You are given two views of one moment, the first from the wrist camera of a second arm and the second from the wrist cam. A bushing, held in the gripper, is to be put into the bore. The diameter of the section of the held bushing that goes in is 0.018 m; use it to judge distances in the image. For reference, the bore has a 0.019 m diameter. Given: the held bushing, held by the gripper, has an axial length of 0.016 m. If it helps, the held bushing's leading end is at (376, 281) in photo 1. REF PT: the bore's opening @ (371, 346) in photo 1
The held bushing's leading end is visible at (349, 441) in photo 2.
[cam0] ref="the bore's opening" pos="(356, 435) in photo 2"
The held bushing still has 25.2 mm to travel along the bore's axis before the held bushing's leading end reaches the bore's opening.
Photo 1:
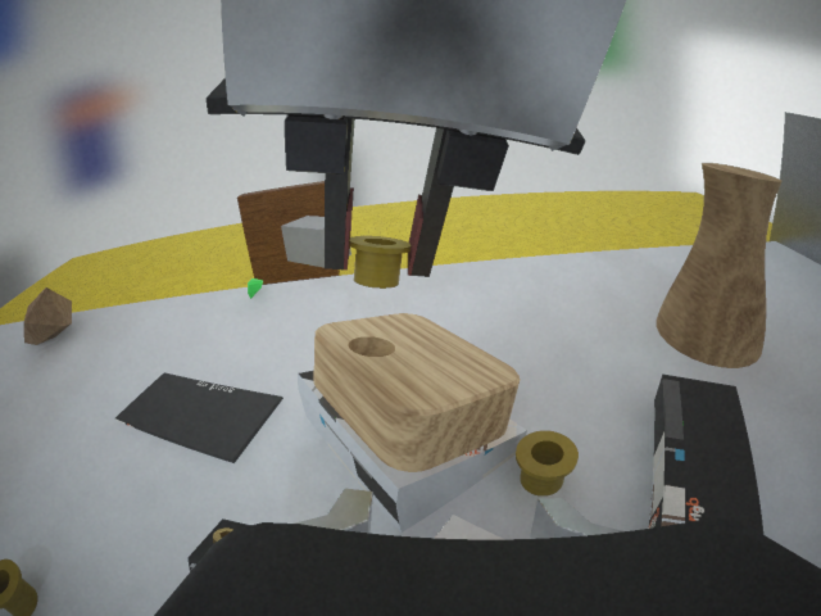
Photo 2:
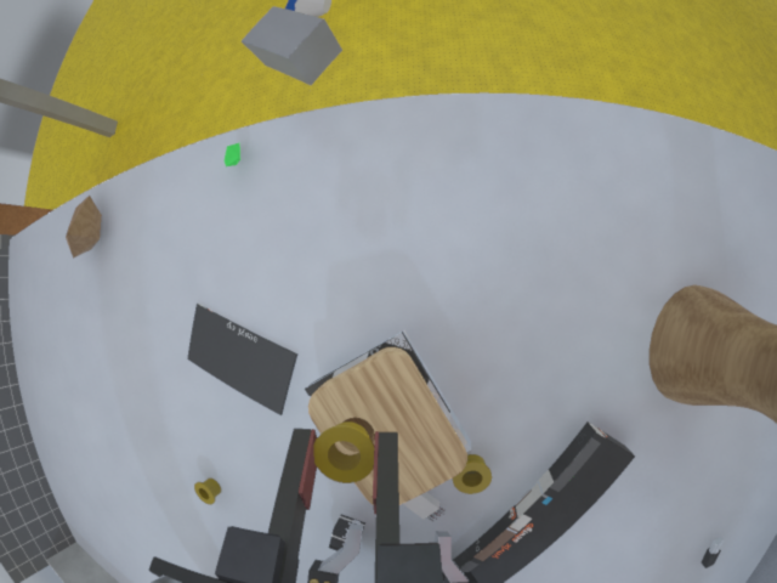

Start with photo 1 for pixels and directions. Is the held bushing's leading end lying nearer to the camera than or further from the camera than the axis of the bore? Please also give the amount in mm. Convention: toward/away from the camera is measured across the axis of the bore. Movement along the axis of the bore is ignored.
Further, 6.1 mm

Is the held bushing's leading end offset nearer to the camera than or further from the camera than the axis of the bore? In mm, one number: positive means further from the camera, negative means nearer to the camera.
6.1

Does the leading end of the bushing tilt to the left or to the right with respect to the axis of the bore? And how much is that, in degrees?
0 deg

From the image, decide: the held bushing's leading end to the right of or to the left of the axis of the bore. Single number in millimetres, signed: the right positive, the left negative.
-0.6
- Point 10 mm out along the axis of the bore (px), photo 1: (373, 323)
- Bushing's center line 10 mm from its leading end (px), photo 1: (378, 256)
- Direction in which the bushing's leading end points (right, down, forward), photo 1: [-0.11, 0.94, 0.33]
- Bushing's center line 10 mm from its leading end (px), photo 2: (346, 450)
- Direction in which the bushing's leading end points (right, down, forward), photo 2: [0.00, 0.08, 1.00]
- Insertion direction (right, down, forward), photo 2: [0.00, 0.08, 1.00]
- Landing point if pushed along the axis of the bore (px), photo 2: (355, 423)
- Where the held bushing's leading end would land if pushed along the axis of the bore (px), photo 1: (371, 340)
